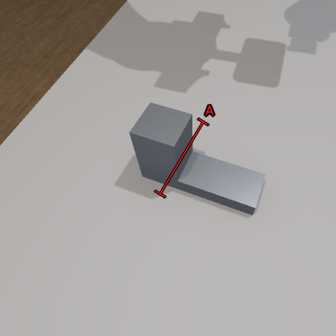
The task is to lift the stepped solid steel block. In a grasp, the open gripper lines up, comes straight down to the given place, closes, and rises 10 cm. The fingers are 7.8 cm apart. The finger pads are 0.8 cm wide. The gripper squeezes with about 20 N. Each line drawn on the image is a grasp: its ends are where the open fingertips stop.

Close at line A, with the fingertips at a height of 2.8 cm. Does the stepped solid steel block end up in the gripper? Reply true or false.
true
